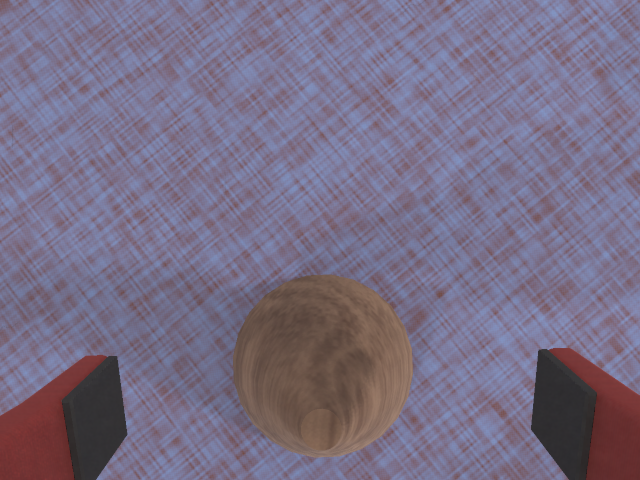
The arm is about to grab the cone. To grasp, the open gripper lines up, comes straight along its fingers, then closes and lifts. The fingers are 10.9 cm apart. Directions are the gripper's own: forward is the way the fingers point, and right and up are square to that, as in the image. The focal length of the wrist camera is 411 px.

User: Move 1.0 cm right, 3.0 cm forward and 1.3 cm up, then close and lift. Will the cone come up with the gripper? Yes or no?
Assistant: No

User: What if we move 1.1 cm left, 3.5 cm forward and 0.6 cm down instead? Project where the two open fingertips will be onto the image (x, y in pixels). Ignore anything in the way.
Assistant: (140, 354) and (450, 349)

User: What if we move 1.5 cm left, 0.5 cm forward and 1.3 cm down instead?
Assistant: (84, 427) and (468, 422)

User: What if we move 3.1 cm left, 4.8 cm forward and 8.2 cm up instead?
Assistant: (71, 99) and (392, 92)

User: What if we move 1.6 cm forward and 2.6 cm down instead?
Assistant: (156, 442) and (501, 437)

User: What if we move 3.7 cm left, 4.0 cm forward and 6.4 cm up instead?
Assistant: (47, 154) and (377, 148)

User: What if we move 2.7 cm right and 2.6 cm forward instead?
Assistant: (242, 349) and (576, 343)
